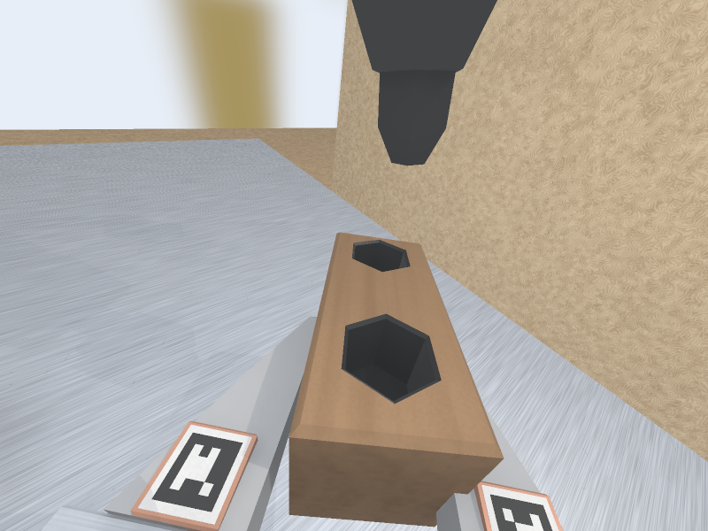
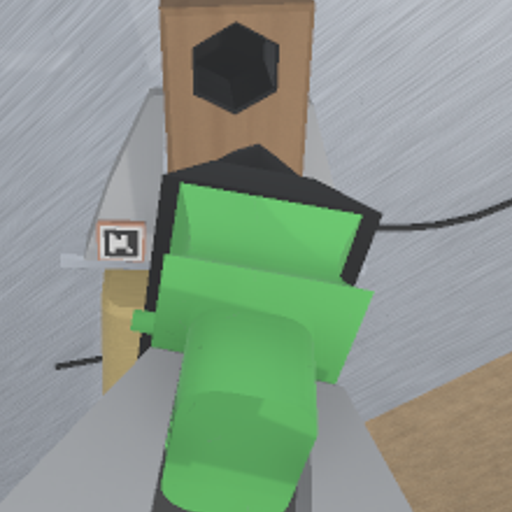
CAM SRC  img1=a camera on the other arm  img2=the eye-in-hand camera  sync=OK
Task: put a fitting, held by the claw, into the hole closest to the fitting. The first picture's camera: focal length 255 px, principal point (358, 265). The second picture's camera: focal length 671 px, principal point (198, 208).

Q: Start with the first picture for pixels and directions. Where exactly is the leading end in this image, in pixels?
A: (408, 161)

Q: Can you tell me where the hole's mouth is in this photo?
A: (380, 254)

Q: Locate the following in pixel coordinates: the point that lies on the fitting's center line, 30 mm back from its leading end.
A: (421, 34)

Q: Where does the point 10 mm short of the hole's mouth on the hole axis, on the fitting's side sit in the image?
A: (385, 232)

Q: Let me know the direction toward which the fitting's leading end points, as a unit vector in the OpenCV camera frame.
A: [0.00, 0.83, 0.56]

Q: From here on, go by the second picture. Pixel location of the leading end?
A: (254, 164)

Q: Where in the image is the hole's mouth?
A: (235, 70)

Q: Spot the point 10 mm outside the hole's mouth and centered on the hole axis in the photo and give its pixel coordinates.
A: (238, 84)

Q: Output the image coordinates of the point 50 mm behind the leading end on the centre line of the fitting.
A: (244, 318)

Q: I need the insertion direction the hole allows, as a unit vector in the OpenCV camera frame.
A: [-0.04, -0.56, 0.83]

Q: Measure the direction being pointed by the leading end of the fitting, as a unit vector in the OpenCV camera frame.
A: [0.10, -0.59, 0.80]

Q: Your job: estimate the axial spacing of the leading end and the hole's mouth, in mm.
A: 38.5 mm

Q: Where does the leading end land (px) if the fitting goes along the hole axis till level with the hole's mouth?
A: (239, 95)

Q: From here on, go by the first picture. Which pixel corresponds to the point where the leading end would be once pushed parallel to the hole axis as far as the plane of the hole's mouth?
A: (384, 263)

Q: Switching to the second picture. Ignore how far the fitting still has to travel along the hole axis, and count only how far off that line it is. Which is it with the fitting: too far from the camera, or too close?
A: Too far from the camera, 7.6 mm.

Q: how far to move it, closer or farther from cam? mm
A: closer, 7.6 mm

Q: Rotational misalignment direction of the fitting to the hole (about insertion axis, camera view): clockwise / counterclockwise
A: clockwise

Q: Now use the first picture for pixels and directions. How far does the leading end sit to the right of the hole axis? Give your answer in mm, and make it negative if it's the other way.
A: +2.3

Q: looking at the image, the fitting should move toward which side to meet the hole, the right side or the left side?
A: the left side
